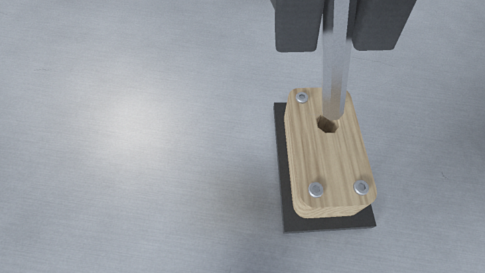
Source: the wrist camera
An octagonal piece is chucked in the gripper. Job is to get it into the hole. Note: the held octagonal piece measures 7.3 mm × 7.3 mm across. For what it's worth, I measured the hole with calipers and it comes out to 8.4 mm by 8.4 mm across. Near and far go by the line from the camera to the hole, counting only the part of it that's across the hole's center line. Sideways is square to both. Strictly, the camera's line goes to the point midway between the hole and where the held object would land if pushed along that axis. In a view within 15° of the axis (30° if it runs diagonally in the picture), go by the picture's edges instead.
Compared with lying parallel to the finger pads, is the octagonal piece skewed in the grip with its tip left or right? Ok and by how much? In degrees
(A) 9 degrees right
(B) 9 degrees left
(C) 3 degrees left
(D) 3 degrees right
A

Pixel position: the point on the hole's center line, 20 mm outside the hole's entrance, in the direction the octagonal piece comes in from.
(341, 93)

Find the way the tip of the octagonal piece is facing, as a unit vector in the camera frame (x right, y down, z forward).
[0.16, 0.56, 0.81]

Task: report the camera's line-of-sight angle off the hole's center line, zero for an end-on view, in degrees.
32 degrees

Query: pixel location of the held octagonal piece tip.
(332, 111)

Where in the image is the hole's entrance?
(328, 122)

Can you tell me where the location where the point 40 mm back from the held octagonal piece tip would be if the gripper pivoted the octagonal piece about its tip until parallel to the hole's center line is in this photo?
(372, 25)

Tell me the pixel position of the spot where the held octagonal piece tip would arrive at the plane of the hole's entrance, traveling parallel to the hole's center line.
(327, 122)

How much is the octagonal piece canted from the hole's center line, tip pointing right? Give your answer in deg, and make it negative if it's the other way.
11

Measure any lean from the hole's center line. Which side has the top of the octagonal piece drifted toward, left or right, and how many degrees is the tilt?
Left, 11°

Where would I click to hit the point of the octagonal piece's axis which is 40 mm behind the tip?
(337, 26)

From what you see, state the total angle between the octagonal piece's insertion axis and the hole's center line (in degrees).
12 degrees
